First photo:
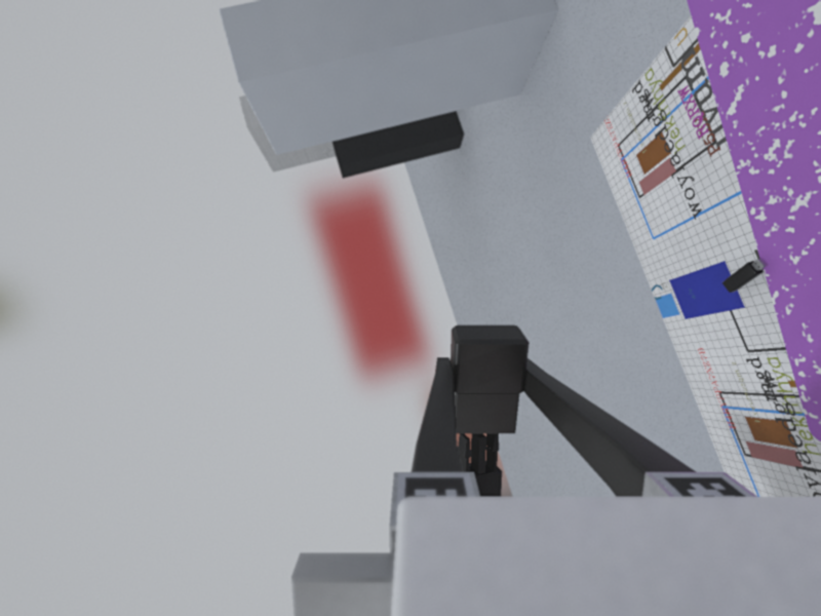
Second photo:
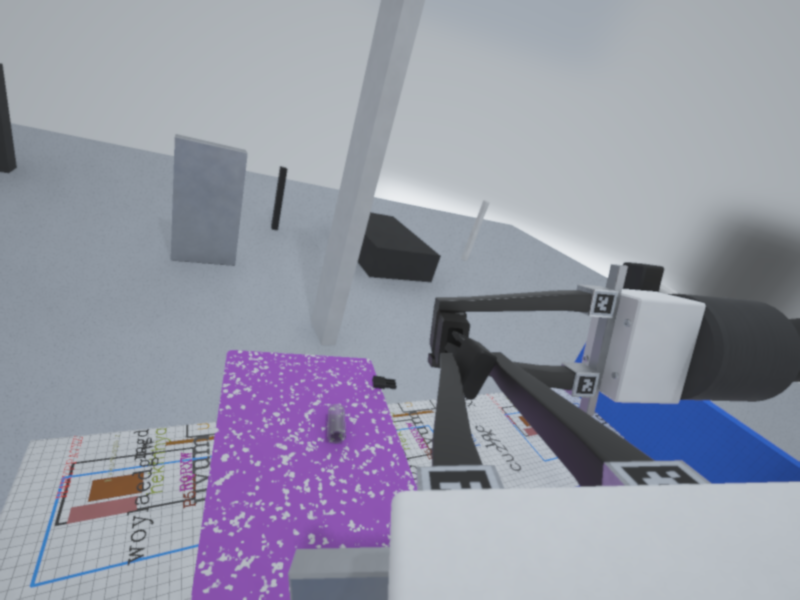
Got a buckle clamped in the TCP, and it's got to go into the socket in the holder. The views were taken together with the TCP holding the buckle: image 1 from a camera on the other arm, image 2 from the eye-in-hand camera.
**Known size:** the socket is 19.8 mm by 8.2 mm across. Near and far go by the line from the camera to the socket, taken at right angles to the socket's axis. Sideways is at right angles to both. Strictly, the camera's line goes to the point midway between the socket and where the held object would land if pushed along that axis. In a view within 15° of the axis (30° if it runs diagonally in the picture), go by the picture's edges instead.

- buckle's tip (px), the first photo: (479, 433)
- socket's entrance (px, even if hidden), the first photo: (482, 423)
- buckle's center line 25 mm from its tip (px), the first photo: (477, 482)
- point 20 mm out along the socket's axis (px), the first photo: (479, 459)
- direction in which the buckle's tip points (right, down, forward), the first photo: [0.00, -0.98, -0.17]
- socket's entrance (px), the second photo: (453, 345)
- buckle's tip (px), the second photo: (451, 347)
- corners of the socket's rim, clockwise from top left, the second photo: (448, 327), (463, 328), (458, 363), (443, 361)
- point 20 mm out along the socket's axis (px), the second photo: (458, 357)
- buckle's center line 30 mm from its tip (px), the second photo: (471, 369)
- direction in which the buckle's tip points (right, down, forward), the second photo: [-0.17, -0.22, 0.96]
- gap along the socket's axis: 6.8 mm
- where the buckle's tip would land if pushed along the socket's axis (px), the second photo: (449, 343)
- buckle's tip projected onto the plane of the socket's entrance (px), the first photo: (479, 420)
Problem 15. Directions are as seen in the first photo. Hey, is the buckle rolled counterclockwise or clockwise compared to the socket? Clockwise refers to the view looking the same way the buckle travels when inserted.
clockwise
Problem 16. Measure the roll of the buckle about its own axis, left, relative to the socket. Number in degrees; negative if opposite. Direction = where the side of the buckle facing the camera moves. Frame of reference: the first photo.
-22
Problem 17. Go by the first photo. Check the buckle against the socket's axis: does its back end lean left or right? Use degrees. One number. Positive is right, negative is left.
2
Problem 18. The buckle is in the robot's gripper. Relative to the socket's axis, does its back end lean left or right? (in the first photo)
right
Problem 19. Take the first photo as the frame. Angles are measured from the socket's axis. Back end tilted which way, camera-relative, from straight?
Toward the camera.
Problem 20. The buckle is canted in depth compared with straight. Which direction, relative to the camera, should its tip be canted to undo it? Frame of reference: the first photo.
Toward the camera
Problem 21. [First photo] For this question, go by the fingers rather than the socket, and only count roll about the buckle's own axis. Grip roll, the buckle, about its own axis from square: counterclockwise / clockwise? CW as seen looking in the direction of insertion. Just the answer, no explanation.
clockwise
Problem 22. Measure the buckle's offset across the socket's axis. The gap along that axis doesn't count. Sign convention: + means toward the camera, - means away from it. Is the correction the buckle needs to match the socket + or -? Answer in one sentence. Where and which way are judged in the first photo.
The correction is +.
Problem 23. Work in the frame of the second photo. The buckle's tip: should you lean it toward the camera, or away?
away
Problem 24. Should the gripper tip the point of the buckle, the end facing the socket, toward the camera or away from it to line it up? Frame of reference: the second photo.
Away from it
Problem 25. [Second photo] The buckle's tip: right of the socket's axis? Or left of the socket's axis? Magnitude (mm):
left, 1.5 mm
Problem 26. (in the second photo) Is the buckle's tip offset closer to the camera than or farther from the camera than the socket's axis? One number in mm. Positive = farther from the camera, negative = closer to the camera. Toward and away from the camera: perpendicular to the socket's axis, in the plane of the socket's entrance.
-1.7
